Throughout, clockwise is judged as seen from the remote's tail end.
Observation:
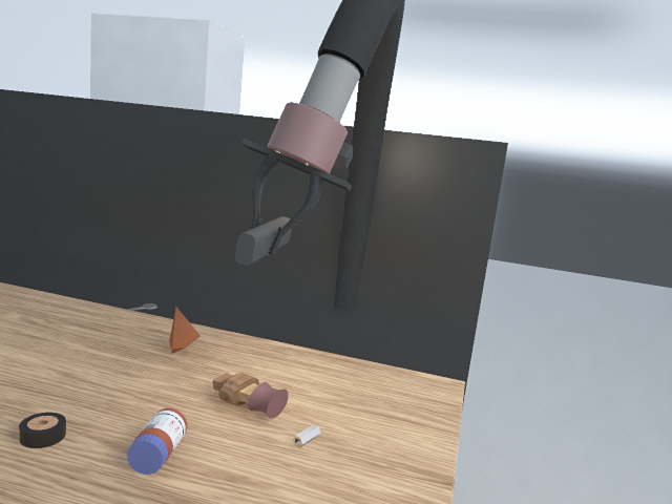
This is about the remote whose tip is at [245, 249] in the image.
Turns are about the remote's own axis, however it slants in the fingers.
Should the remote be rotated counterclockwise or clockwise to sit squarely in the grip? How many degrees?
counterclockwise, 9 degrees
